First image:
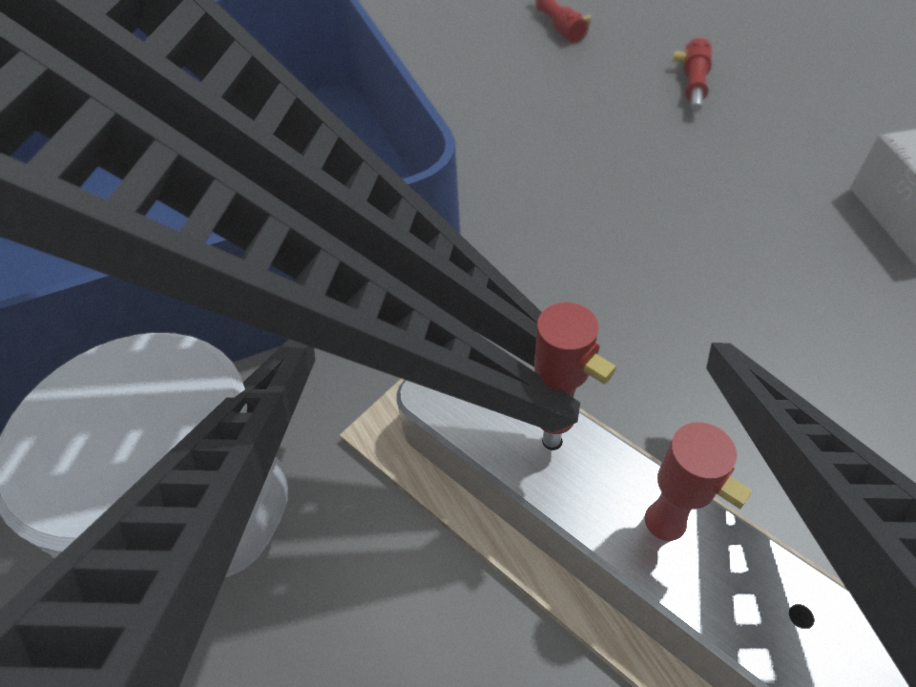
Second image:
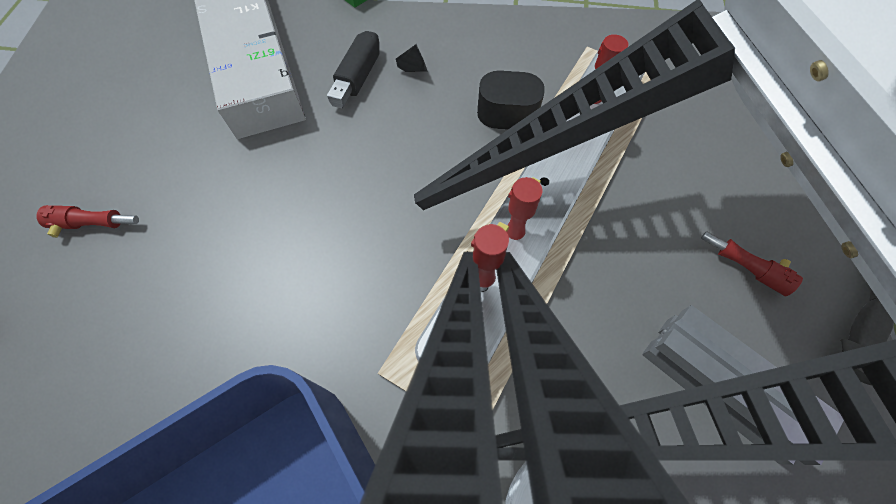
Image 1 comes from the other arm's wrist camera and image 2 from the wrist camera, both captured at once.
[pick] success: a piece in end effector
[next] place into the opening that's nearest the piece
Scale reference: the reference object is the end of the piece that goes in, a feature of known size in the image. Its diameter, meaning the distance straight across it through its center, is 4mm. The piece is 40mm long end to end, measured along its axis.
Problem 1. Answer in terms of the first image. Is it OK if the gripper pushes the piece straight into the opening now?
Yes. It's lined up and straight, so guide it straight in.
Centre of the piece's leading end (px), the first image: (551, 439)
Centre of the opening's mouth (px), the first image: (552, 441)
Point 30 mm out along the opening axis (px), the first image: (563, 362)
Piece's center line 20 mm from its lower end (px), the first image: (558, 390)
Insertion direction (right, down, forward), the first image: [0.04, 0.60, 0.80]
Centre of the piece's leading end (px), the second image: (482, 286)
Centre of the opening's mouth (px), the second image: (482, 286)
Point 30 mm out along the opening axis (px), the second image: (489, 253)
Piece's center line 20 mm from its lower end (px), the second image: (486, 265)
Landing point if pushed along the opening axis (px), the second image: (482, 286)
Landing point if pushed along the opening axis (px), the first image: (551, 440)

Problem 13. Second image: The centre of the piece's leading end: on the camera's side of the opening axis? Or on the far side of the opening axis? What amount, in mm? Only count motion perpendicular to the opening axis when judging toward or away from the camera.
0 mm
